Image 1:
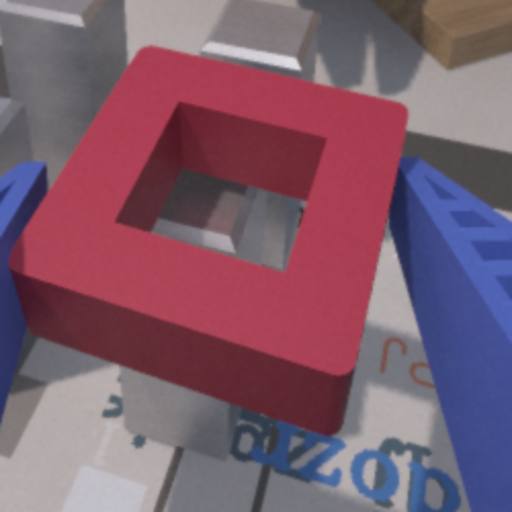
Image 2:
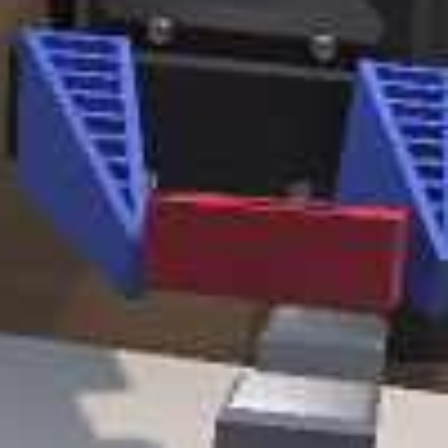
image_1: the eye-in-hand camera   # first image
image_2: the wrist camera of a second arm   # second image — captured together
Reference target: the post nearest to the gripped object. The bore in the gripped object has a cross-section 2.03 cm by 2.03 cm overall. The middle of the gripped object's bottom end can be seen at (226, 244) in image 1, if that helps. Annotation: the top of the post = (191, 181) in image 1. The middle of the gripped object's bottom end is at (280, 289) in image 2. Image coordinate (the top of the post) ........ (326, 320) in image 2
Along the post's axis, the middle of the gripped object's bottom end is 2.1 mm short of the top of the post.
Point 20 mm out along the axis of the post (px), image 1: (191, 74)
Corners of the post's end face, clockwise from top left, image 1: (159, 133), (259, 155), (229, 236), (118, 208)
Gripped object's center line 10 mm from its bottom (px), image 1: (226, 197)
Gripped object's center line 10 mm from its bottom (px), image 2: (285, 228)
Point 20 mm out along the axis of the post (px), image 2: (337, 192)
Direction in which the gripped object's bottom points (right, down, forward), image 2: [-0.08, 0.98, 0.19]
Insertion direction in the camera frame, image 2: [-0.07, 0.96, 0.29]
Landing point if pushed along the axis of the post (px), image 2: (279, 301)
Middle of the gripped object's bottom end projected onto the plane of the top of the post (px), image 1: (226, 255)
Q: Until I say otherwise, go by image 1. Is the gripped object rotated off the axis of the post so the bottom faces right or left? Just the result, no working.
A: Right
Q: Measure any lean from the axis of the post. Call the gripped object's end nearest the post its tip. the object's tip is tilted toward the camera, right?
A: no
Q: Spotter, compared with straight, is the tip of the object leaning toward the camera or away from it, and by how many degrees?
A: Away from the camera, 5°
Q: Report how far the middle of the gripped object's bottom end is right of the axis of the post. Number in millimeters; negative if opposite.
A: 4.9
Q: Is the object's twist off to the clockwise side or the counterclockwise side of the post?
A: clockwise
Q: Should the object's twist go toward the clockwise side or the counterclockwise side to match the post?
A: counterclockwise
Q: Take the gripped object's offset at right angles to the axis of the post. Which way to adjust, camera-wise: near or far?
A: Far.
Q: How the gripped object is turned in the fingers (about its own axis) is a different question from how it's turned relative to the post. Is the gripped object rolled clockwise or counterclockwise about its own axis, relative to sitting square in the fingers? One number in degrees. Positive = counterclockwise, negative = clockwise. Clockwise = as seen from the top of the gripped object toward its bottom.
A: -20
